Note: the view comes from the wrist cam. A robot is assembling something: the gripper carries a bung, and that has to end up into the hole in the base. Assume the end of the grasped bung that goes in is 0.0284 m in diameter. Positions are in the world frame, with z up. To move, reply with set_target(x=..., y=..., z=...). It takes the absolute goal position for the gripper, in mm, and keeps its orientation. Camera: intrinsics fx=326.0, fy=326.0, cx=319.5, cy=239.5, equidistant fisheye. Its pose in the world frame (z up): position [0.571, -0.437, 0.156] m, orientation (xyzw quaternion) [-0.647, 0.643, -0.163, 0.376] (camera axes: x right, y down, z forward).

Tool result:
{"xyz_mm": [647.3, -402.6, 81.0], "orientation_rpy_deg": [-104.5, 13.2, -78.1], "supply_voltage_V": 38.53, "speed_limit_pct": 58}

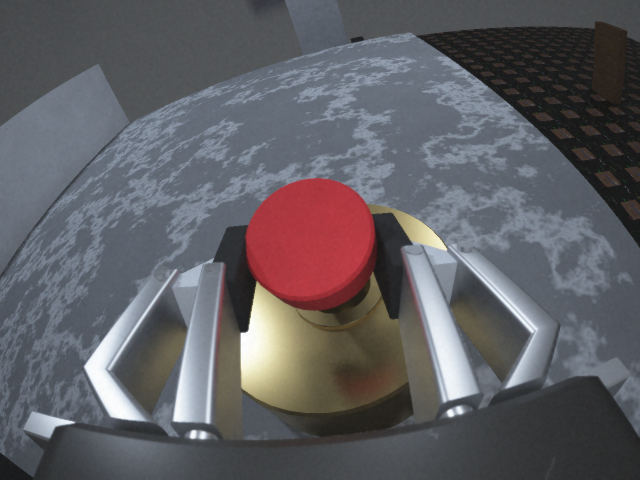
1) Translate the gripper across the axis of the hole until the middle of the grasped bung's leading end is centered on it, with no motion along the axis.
set_target(x=651.0, y=-401.8, z=81.0)
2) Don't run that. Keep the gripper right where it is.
set_target(x=647.3, y=-402.6, z=81.0)
